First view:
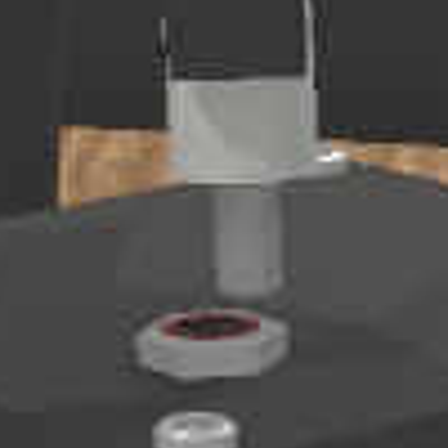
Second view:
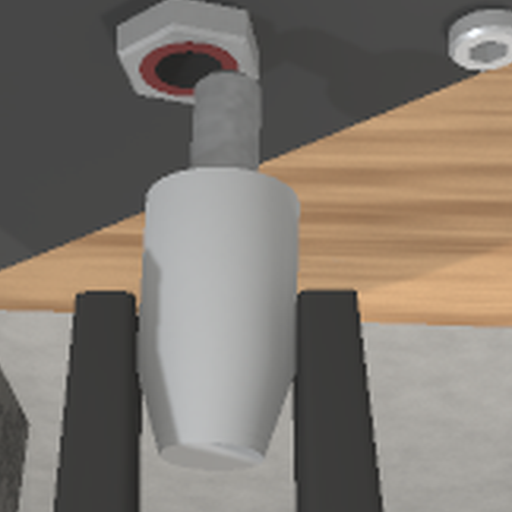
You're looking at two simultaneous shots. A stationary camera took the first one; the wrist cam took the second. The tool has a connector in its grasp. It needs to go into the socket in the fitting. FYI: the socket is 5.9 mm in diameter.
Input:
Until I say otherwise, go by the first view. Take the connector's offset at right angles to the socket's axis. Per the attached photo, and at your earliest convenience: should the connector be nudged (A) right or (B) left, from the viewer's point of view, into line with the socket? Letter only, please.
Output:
B

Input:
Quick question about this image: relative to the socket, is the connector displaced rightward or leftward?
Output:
It's displaced rightward.

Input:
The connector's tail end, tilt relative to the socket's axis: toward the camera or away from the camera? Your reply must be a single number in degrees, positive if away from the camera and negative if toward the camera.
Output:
3

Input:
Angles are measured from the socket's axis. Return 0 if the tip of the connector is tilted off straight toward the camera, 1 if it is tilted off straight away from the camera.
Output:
0

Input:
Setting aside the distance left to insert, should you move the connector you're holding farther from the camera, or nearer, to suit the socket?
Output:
Farther

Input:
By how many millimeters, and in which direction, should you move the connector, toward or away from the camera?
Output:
3.6 mm away from the camera

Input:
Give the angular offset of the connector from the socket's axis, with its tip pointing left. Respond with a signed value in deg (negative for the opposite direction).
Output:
0
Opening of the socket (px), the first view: [211, 326]
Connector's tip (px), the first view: [250, 296]
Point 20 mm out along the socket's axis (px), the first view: [199, 104]
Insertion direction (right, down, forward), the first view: [0.09, 0.98, 0.18]
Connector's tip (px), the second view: [228, 82]
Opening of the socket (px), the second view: [189, 70]
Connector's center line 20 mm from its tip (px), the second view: [218, 307]
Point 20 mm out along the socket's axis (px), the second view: [189, 285]
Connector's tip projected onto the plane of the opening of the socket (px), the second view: [227, 44]
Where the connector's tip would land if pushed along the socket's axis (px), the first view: [252, 336]
